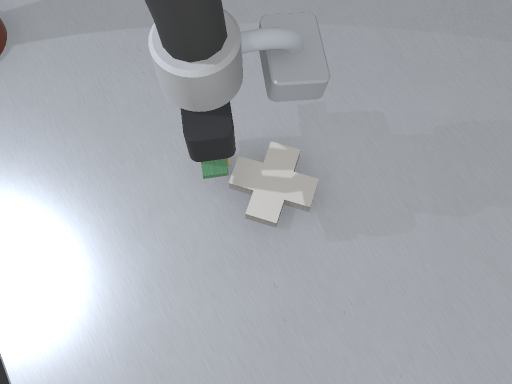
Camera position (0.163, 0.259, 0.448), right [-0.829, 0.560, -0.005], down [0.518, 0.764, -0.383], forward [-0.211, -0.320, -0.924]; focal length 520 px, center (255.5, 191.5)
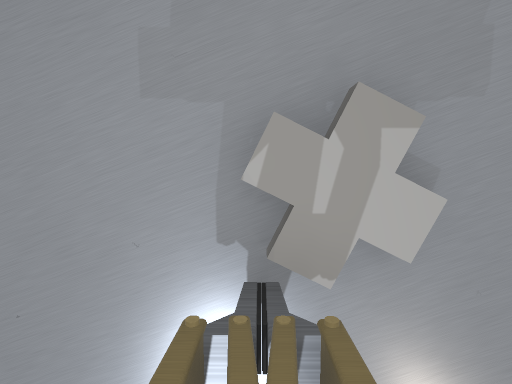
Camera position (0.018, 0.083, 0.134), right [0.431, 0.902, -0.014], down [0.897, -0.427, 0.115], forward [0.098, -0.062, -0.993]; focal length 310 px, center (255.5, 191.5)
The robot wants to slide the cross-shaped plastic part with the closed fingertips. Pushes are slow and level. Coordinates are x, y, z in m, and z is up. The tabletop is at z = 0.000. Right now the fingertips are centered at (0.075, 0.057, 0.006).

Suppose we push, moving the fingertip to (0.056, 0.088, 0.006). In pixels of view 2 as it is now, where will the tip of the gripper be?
(309, 233)

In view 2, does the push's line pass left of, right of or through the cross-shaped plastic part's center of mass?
Through it

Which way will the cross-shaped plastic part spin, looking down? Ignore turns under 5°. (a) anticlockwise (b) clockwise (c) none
c
